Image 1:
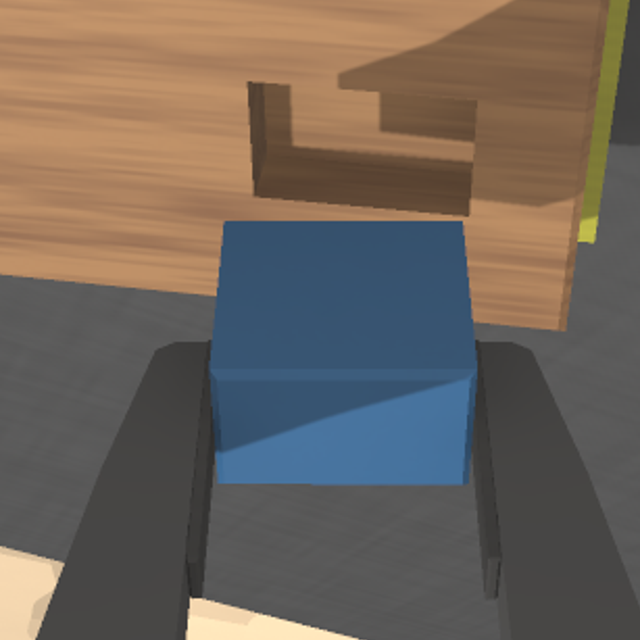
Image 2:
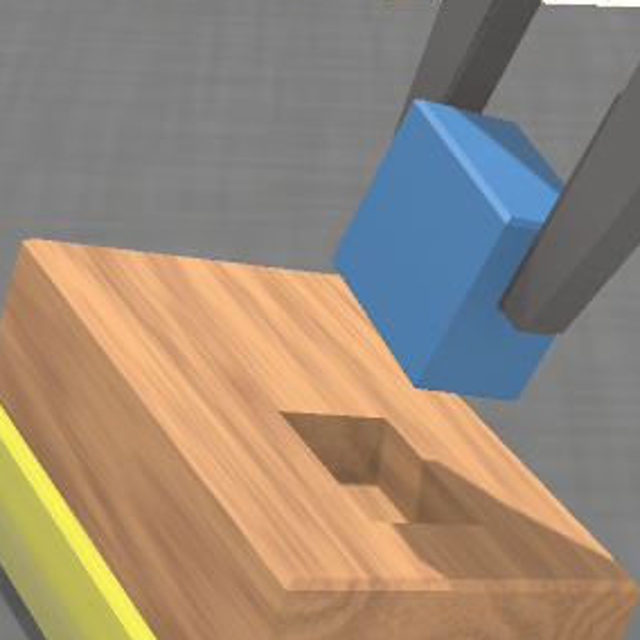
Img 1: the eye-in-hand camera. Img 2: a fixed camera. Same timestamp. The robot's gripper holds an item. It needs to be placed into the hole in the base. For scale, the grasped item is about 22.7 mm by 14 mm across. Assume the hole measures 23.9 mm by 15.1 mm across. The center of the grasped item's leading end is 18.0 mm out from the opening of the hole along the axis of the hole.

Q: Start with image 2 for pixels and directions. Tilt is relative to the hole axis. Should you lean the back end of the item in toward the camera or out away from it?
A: away
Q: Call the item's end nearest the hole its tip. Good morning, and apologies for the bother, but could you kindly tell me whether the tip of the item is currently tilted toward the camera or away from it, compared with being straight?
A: Away
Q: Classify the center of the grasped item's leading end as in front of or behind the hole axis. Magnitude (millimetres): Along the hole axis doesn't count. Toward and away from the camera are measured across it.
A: in front, 1.8 mm
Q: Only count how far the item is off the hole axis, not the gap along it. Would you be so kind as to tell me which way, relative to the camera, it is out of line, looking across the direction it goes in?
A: Toward the camera
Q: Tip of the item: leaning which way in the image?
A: Left
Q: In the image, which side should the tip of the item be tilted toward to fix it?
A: Right
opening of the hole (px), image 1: (360, 150)
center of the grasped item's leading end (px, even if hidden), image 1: (343, 274)
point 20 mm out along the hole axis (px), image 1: (331, 272)
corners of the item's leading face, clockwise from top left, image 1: (231, 222), (455, 222), (449, 323), (237, 324)
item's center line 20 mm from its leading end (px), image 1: (343, 414)
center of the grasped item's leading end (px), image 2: (420, 333)
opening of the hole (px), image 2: (379, 467)
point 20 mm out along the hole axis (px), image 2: (436, 315)
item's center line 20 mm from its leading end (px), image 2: (502, 186)
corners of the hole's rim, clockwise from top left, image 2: (278, 411), (386, 418), (482, 525), (371, 522)
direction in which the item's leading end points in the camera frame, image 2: [-0.48, 0.74, 0.47]
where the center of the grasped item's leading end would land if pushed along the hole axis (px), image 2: (369, 470)
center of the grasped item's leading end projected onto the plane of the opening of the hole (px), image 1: (369, 165)
